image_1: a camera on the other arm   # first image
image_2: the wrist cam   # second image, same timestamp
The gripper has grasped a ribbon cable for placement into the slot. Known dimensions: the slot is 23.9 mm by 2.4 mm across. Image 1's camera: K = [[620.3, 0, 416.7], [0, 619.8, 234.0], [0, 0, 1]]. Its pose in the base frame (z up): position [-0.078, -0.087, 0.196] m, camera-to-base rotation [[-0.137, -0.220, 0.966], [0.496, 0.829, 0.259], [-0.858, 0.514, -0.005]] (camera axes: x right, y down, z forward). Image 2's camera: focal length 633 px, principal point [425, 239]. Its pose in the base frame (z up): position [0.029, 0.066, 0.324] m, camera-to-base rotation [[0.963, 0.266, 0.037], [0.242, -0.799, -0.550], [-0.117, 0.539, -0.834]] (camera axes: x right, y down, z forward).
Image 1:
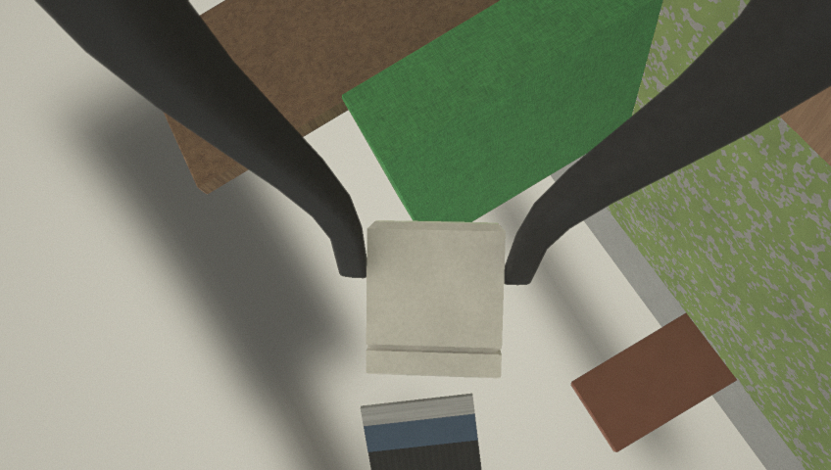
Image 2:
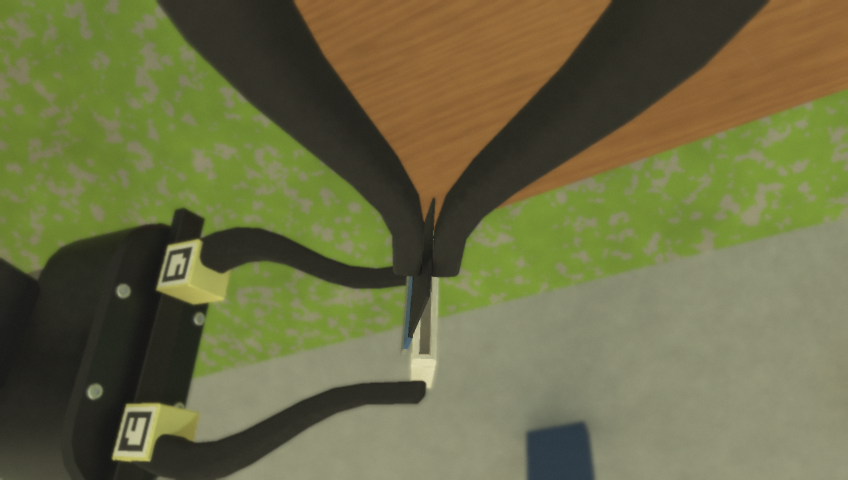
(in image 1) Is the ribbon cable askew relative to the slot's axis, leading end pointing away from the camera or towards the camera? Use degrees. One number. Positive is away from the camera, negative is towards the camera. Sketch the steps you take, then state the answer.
Leading end at [416, 400]
10 mm back along its center line: [422, 444]
If it were straight, that would be at [415, 448]
The difference has a component of 3.3 px away from the camera
At about 2.23 px/mm, that's 3.3 / 2.23 = 1.5 mm
Its tail end leans asin(1.5 / 10) = 9° that way, so its leading end points towards the camera
=> -9

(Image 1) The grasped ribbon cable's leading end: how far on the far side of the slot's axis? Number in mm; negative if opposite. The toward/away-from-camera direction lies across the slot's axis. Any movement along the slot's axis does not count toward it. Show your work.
Image 1: leading end at [416, 400], slot at [433, 372]
Image 2: leading end at [406, 309], slot at [426, 304]
Let g be the gap along the axis, d the offset away from image 1's camera, and s the offset to the right in image 1
s ≈ -3.3 mm
In image 1 it looks 5.6 mm out along the axis: 0.95 g - 0.32 d = 5.6
In image 2 it looks -4.4 mm across the axis (right is positive): 1.0 d - 0.03 s = -4.4
Solving: g = 4.4 mm, d = -4.5 mm
=> -4.5

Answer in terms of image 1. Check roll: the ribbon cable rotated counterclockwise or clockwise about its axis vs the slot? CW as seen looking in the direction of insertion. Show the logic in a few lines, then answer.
Across its leading end, its midline runs from [360, 407] to [472, 394]
Matched to the slot, that would run from [360, 406] to [472, 395]
So it's rolled about 2° clockwise
=> Clockwise

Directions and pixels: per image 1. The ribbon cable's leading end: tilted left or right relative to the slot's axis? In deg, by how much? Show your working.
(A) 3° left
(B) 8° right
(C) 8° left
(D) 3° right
Leading end at [416, 400]
10 mm back along its center line: [422, 444]
If it were straight, that would be at [415, 448]
The difference has a component of 7.1 px right
At about 4.96 px/mm, that's 7.1 / 4.96 = 1.4 mm
Its tail end leans asin(1.4 / 10) = 8° that way, so its leading end points left
=> C

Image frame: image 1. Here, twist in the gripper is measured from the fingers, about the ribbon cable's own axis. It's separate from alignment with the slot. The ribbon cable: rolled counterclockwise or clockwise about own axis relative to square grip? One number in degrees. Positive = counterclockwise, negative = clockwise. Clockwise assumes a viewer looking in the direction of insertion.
-2

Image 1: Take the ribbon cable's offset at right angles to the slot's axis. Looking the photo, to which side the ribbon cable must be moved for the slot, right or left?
Right

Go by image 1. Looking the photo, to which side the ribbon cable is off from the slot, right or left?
Left
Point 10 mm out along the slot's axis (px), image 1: [432, 419]
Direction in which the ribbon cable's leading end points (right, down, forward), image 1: [-0.13, -0.96, -0.25]
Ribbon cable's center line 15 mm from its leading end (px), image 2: [418, 278]
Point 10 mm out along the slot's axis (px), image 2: [427, 289]
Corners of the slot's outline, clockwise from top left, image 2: [423, 257], [432, 257], [429, 353], [419, 353]
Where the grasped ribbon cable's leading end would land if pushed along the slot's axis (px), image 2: [406, 315]
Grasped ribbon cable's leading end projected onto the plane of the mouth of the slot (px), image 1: [416, 379]
